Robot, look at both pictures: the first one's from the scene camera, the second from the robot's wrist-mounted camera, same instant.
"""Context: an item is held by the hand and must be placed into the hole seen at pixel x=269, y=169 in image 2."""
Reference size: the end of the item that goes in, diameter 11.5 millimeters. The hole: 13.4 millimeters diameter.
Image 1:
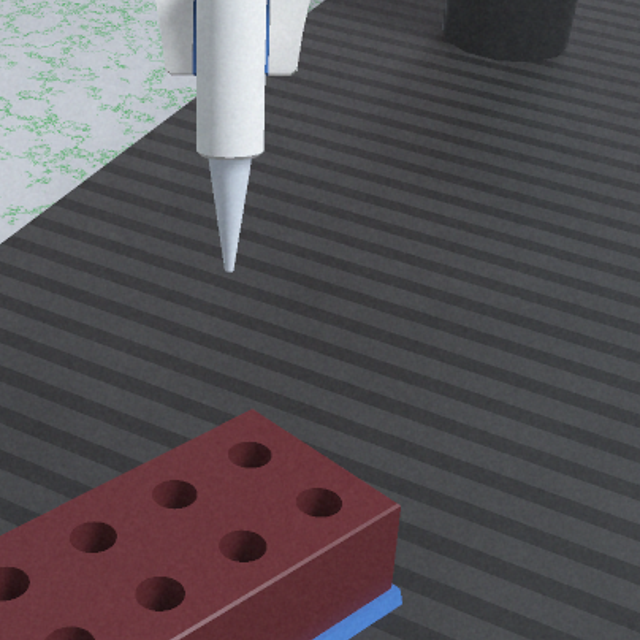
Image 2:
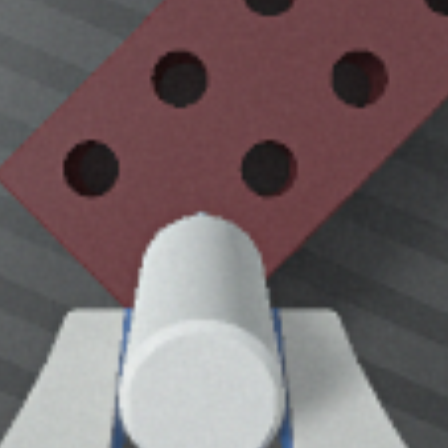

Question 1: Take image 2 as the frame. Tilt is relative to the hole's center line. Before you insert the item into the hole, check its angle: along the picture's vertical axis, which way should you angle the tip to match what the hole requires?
Down
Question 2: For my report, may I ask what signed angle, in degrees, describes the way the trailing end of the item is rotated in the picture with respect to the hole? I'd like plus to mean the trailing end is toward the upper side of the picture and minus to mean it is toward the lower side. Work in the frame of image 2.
-12°
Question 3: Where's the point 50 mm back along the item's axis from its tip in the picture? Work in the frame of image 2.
(202, 317)
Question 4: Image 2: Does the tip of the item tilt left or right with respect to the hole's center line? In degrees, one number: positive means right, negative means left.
-1
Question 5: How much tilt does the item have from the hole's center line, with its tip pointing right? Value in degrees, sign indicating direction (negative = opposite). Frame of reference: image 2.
-1
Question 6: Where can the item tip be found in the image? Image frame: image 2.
(202, 218)
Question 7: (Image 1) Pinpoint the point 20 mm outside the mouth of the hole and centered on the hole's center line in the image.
(174, 439)
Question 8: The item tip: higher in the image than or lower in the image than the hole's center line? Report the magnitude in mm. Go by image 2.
lower, 8.4 mm
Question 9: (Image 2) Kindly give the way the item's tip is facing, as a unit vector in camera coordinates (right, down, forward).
[0.00, -0.23, 0.97]
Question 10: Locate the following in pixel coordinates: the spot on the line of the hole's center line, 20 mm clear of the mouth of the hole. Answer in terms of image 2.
(272, 168)
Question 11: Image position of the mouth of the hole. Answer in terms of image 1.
(174, 494)
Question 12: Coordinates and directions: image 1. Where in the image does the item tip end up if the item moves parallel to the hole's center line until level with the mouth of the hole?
(224, 479)
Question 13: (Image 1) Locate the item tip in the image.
(229, 270)
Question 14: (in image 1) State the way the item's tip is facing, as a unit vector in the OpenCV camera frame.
[0.01, 0.93, 0.37]
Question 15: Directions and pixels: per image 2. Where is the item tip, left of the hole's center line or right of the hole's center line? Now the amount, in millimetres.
left, 14.1 mm
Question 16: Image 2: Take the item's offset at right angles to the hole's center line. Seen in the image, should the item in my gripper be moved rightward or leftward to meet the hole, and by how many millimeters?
Rightward, 14.1 mm
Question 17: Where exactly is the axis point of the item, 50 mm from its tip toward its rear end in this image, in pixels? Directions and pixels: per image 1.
(230, 80)
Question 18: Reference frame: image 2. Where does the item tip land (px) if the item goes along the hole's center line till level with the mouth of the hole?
(208, 205)
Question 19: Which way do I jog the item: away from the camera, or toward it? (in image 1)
toward
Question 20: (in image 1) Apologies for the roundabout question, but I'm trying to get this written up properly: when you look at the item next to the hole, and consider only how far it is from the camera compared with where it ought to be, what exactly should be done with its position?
Move it closer to the camera
